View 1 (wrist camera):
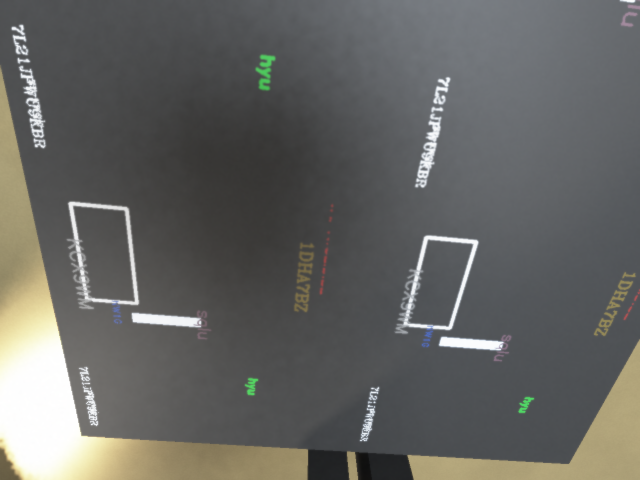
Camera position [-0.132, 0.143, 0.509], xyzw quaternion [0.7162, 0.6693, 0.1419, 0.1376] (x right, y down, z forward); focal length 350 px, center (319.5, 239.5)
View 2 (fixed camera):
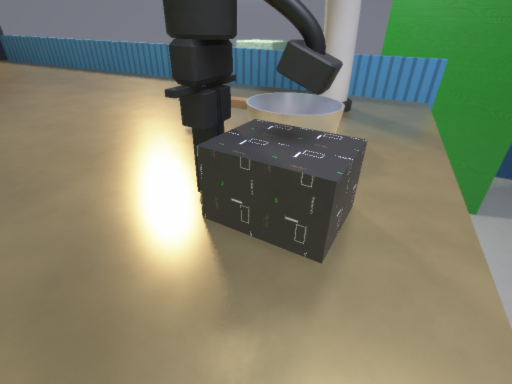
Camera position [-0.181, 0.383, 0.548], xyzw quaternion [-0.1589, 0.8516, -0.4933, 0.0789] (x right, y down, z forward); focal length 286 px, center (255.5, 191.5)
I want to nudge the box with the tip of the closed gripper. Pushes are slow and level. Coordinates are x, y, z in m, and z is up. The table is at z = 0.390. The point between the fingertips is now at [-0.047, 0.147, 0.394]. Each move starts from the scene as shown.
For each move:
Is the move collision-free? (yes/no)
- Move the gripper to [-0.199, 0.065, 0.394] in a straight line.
no
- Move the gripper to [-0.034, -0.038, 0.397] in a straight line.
no
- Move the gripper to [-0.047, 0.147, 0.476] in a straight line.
yes
